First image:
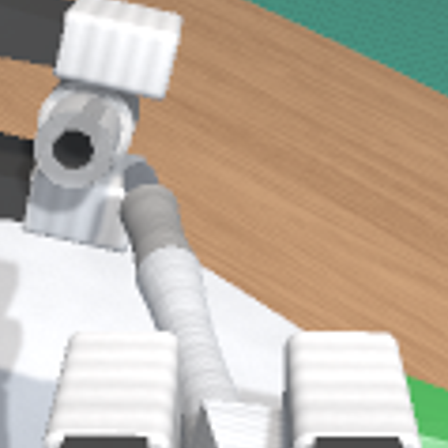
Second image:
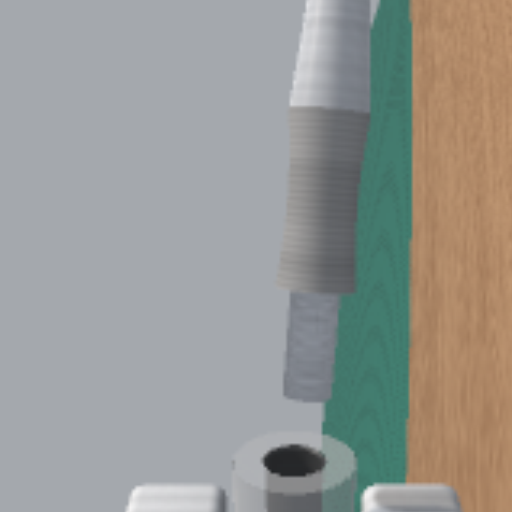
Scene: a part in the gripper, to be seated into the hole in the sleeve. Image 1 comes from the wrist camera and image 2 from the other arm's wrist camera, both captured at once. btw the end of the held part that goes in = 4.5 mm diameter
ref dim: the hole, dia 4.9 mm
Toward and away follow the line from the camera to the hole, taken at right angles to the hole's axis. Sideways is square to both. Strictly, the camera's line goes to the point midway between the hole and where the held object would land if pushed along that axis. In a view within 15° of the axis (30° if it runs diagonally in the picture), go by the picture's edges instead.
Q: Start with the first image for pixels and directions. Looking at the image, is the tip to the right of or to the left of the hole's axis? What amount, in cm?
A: right, 0.92 cm

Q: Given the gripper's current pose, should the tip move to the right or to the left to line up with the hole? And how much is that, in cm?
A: left, 0.92 cm

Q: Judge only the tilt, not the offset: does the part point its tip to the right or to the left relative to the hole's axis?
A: left

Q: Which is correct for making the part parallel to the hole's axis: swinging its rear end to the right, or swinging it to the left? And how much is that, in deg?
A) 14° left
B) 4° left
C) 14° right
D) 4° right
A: A

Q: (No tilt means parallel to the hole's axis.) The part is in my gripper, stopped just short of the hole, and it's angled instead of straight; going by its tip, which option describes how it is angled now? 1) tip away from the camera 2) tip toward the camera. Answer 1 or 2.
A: 2
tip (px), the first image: (138, 177)
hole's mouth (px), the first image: (73, 149)
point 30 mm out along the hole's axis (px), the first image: (32, 228)
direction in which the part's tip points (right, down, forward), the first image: [-0.22, -0.58, 0.79]
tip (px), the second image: (306, 396)
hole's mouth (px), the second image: (294, 460)
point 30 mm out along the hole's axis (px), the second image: (294, 98)
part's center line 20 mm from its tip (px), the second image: (324, 178)
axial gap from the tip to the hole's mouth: 0.15 cm
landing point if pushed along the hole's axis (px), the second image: (306, 410)
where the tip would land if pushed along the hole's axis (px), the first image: (139, 174)

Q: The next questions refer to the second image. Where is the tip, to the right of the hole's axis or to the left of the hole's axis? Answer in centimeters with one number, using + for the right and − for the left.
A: 0.11

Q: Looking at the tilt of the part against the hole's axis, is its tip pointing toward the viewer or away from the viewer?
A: toward

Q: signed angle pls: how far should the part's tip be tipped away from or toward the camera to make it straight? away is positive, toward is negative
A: +13°
